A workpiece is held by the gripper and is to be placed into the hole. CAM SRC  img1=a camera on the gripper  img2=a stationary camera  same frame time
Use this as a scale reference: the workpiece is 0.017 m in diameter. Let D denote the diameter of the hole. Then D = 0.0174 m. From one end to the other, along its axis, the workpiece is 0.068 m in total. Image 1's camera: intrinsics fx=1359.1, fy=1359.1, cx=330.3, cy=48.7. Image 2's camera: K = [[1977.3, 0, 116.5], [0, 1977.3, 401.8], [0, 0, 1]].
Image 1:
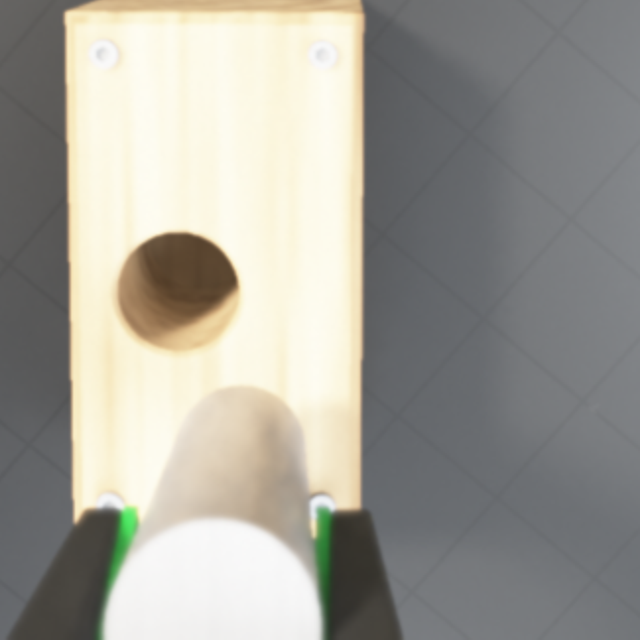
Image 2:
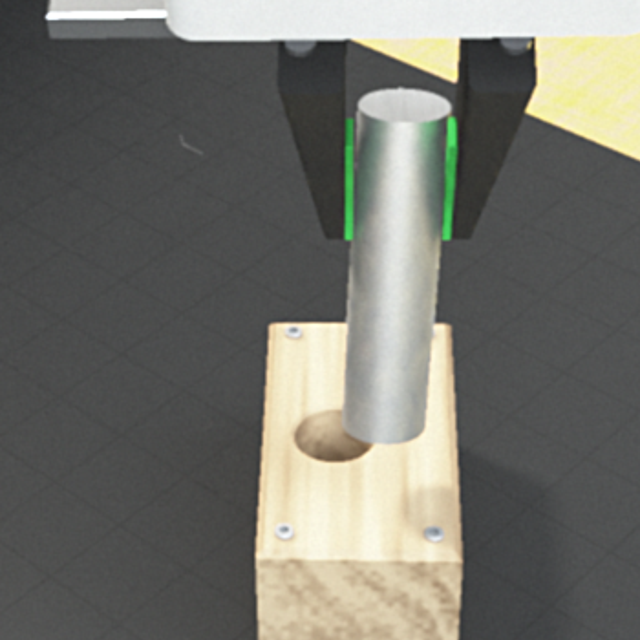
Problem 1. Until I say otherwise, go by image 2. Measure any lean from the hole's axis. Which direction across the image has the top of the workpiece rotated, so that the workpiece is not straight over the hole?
Right

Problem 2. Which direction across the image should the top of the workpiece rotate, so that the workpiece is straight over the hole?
Left

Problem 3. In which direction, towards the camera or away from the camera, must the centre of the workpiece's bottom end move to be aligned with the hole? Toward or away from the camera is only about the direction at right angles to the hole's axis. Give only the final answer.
away

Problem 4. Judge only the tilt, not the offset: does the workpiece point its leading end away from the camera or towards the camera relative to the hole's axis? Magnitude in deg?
towards, 11°

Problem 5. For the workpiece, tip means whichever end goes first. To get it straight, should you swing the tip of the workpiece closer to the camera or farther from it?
farther
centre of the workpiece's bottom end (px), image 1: (240, 451)
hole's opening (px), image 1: (177, 292)
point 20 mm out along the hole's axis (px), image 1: (158, 337)
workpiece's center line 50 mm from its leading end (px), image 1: (223, 564)
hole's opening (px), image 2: (334, 433)
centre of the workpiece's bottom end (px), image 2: (383, 423)
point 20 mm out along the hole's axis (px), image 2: (334, 361)
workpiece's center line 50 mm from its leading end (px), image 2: (398, 195)
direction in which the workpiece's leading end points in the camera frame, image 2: [0.01, 0.87, 0.50]
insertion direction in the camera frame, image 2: [0.07, 0.76, 0.65]
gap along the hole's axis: 17.1 mm
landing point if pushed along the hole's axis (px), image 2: (382, 485)
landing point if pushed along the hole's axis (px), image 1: (249, 403)
